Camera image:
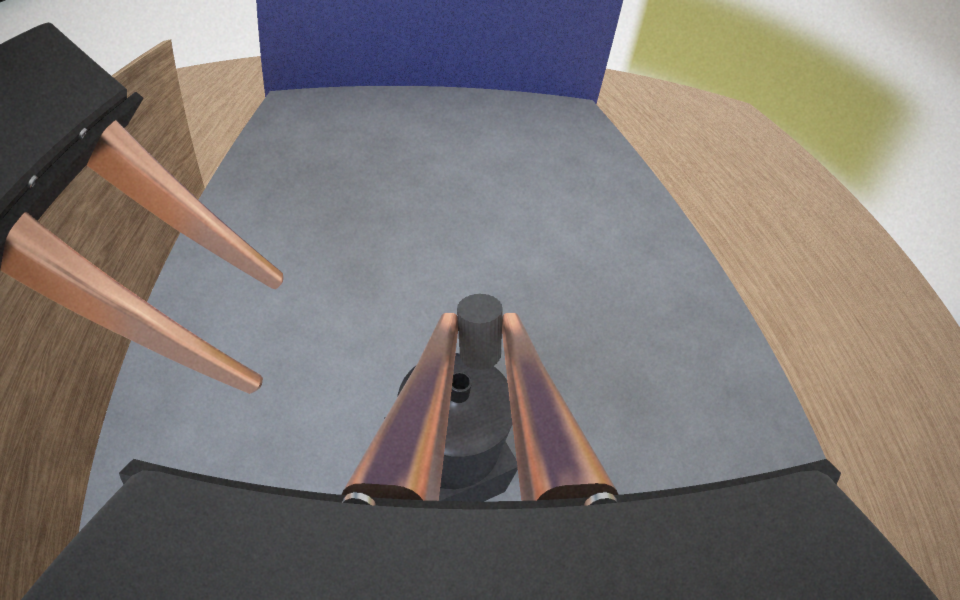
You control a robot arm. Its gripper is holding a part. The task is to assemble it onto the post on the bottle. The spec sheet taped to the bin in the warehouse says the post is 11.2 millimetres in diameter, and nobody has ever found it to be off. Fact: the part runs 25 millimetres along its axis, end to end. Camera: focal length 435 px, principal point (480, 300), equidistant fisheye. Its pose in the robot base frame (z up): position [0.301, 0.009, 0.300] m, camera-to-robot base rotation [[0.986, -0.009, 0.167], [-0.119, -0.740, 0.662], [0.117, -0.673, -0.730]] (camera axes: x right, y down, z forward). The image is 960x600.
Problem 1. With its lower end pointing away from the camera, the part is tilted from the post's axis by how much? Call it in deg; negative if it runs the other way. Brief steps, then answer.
Lower end at (480, 354)
20 mm back along its center line: (479, 317)
If it were straight, that would be at (486, 323)
The difference has a component of 4.7 px away from the camera
At about 2.04 px/mm, that's 4.7 / 2.04 = 2.3 mm
Its back end leans asin(2.3 / 20) = 7° that way, so its lower end points towards the camera
Answer: -7

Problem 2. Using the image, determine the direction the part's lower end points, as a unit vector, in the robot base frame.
[0.11, -0.15, -0.98]

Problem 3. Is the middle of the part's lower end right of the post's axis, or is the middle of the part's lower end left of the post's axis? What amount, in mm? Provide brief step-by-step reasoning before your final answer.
Lower end at (480, 354), post at (460, 381)
Gap along the axis ≈ 31.3 mm
Pushed straight on, it lands at (472, 393)
Its miss has a component of 14.4 px right
Scale that way ≈ 2.14 px/mm
Offset = 14.4 / 2.14 = 6.7 mm
Answer: 6.7 mm right

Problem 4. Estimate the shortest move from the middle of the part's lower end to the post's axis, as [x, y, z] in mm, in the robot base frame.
[-5.2, 6.7, 0.0]

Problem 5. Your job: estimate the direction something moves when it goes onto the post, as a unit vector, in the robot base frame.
[0.00, 0.00, -1.00]

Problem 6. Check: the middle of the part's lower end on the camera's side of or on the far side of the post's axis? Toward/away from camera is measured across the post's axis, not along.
camera's side

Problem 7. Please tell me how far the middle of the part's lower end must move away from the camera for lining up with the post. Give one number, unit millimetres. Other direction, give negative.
+5.2

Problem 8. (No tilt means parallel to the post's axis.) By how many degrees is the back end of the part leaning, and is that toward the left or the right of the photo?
8°, toward the left.

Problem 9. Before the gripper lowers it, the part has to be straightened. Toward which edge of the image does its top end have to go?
Right

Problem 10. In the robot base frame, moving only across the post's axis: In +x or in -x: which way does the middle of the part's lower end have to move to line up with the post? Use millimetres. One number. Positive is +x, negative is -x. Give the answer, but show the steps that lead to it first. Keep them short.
Move right ≈ -6.7 mm, along [0.97, -0.25, 0.00]
Move away from the camera ≈ 5.2 mm, along [0.25, 0.97, 0.00]
x: -6.7 × 0.97 + 5.2 × 0.25 = -5.2 mm
Answer: -5.2

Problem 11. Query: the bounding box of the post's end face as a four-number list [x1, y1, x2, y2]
[448, 371, 471, 391]

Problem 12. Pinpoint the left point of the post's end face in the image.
(448, 379)

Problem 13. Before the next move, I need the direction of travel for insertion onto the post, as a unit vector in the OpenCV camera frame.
[-0.12, 0.67, 0.73]

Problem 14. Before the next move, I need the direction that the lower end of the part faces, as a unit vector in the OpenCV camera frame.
[0.01, 0.77, 0.64]

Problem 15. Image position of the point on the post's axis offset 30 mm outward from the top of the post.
(465, 343)

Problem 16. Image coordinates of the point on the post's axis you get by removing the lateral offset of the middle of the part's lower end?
(466, 341)
